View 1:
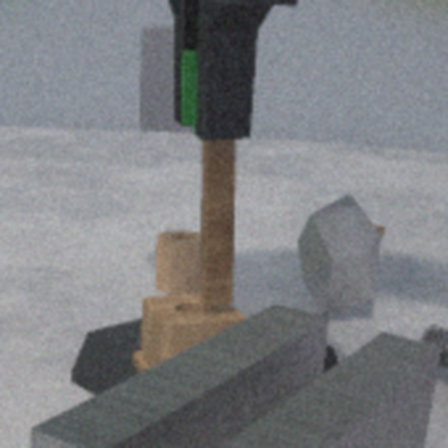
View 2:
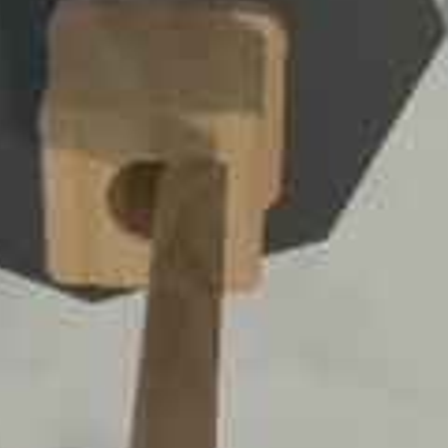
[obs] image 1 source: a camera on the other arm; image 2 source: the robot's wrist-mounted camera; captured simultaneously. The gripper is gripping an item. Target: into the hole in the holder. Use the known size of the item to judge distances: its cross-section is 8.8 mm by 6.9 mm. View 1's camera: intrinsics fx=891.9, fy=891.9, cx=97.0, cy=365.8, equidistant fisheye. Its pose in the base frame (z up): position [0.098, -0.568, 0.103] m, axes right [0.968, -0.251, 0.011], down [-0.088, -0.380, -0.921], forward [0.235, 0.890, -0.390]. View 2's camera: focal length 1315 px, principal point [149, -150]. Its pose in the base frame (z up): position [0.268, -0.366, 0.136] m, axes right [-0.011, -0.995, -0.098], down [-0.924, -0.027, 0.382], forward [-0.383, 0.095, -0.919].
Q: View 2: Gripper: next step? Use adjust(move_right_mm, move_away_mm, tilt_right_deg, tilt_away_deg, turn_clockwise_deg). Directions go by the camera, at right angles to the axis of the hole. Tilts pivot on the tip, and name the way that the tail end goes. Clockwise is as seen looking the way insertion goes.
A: adjust(-5.0, 4.8, -1, -3, -1)
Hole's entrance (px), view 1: [193, 307]
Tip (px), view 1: [216, 300]
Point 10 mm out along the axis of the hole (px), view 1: [195, 272]
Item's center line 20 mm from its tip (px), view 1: [217, 228]
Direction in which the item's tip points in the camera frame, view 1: [0.03, 0.91, 0.41]
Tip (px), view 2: [202, 192]
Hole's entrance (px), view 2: [151, 202]
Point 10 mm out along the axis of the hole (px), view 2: [141, 267]
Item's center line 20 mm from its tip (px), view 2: [191, 343]
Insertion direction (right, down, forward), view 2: [0.10, -0.38, 0.92]
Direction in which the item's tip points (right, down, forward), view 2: [0.08, -0.42, 0.90]
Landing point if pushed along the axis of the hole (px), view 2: [204, 171]
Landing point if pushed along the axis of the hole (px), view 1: [215, 312]
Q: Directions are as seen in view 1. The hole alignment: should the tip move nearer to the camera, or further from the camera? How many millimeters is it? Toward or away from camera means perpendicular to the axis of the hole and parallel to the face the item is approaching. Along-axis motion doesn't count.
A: Further, 3 mm
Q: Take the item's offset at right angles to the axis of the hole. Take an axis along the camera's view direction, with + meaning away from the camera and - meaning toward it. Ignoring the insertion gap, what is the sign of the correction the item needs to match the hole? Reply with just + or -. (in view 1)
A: +
